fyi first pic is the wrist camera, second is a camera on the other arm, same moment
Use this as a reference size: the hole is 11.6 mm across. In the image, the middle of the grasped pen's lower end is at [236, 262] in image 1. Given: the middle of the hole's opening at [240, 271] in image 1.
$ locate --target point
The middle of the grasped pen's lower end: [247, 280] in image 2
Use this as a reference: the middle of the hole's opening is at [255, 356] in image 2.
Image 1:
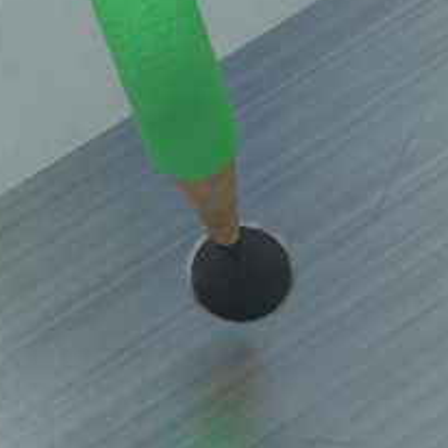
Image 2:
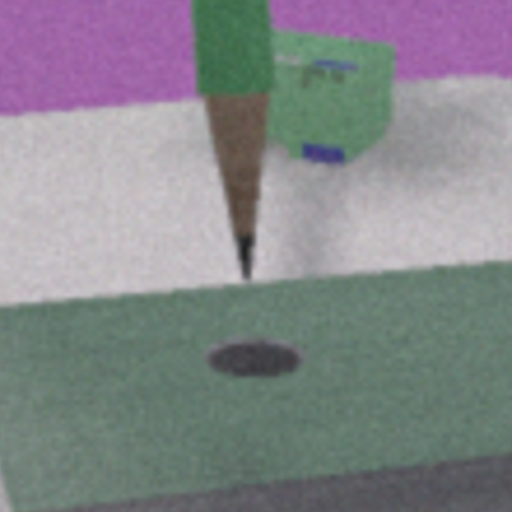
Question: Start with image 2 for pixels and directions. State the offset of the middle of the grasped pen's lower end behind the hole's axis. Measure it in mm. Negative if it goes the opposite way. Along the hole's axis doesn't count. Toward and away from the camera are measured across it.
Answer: -3.9
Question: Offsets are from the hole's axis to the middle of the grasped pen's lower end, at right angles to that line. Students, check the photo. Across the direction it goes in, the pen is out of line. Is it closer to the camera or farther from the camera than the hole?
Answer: Closer
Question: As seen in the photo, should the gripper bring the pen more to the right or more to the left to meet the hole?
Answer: It should bring it more to the right.
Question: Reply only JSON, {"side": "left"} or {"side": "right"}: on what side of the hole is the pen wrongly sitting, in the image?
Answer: {"side": "left"}
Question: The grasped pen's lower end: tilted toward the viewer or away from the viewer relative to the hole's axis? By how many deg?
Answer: toward, 10.7°
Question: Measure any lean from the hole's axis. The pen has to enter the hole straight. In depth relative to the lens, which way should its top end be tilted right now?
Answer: Toward the lens
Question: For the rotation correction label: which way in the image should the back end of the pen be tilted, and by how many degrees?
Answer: Right, 4.5°
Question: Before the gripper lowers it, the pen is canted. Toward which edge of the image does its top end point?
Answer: Left
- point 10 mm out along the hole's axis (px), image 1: [235, 234]
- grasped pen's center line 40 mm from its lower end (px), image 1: [156, 37]
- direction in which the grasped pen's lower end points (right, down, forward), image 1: [0.25, 0.69, 0.68]
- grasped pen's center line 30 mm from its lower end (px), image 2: [232, 32]
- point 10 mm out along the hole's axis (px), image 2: [256, 280]
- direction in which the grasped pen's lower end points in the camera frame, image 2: [0.06, 1.00, 0.04]
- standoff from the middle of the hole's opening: 11.6 mm
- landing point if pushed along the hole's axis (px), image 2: [245, 369]
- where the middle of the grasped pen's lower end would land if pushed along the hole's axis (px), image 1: [242, 304]
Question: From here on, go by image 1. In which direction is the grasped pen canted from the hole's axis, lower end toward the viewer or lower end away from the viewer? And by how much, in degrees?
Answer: toward, 9.6°
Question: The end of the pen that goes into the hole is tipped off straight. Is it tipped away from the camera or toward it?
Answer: toward
